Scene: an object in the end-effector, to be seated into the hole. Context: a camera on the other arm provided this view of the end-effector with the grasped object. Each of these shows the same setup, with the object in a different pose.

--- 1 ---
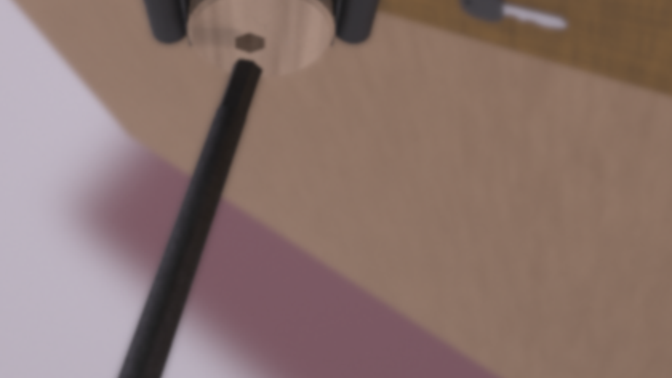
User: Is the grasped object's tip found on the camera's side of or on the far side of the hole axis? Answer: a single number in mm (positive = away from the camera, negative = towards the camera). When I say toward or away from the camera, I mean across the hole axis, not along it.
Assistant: 0

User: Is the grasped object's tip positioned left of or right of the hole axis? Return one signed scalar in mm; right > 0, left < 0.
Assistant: 0

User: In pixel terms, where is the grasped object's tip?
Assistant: [248, 65]

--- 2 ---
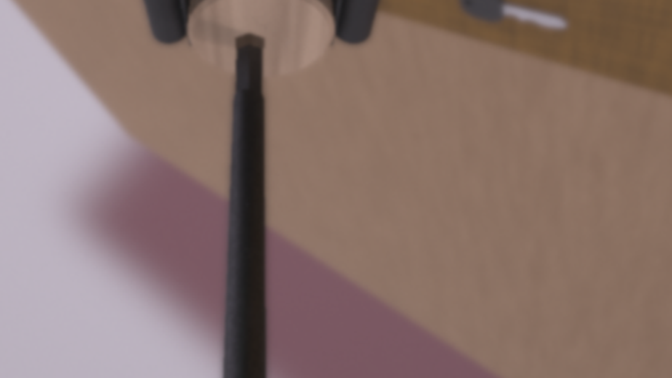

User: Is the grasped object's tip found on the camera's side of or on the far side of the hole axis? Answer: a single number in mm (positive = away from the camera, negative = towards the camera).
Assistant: 0

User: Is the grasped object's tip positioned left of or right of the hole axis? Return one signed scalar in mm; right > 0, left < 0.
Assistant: 0

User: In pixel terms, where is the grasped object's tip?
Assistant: [249, 52]

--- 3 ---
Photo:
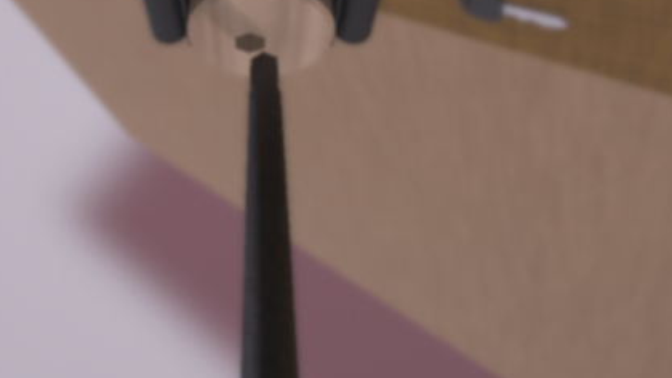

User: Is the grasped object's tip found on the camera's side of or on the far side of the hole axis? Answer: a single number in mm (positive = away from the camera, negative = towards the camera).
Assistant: 0

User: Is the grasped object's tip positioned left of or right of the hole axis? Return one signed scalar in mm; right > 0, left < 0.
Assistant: 3

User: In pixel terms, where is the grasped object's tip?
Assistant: [264, 63]

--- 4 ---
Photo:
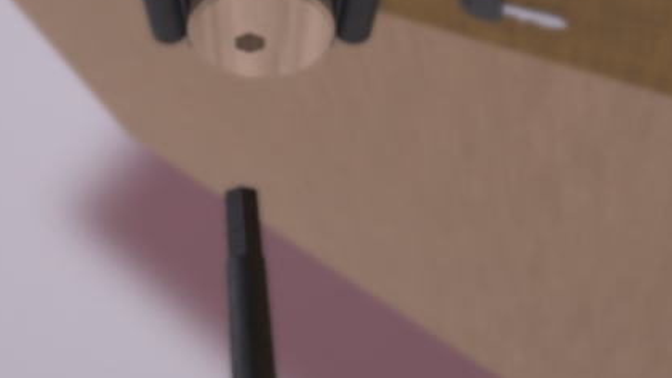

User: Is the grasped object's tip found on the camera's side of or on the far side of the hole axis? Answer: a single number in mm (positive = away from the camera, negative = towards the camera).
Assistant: -1

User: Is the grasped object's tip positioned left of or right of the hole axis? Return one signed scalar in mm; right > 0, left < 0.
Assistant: -1

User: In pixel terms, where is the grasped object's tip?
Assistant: [240, 192]

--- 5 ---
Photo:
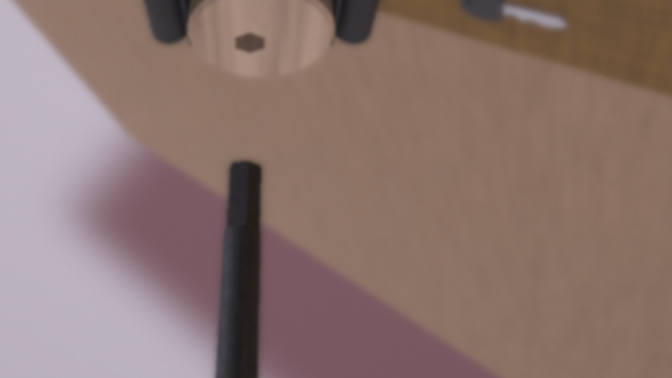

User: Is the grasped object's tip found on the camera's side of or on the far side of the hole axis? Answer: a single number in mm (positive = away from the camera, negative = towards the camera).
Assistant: -1

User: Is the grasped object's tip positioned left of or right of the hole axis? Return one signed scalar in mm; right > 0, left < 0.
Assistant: 0

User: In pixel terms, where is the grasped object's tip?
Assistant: [245, 165]

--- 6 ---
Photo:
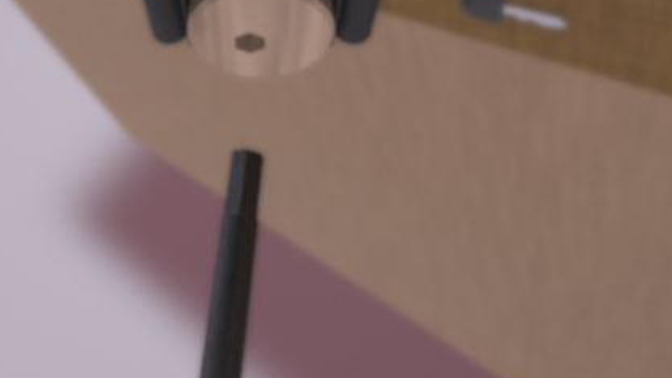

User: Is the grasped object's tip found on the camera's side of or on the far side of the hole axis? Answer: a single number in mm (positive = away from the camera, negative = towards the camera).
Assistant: -1

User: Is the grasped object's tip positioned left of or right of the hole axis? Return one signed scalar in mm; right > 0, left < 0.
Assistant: 0

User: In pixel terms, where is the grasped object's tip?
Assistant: [248, 153]

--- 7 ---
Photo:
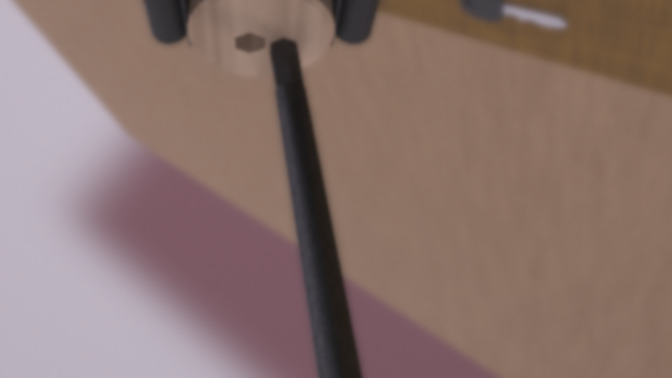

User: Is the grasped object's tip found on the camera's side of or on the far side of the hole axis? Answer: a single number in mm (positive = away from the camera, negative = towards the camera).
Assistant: 0

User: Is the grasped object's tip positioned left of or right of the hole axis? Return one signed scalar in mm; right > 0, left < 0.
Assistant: 6

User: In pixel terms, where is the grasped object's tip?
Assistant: [282, 45]

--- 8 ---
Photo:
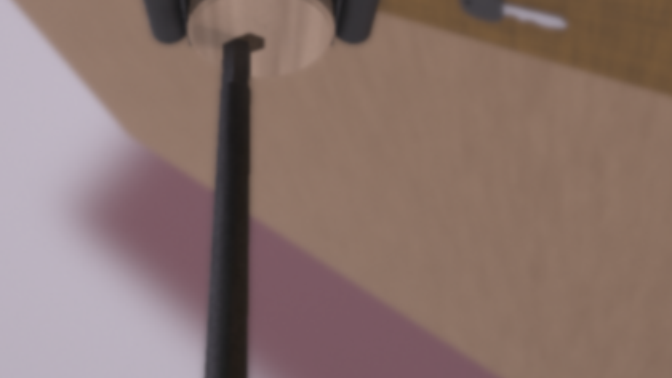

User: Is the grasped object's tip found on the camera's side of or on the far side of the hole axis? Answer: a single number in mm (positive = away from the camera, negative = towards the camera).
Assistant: 1

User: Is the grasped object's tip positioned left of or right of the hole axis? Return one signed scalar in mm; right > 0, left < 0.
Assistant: -2

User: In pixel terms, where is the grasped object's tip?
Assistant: [237, 46]
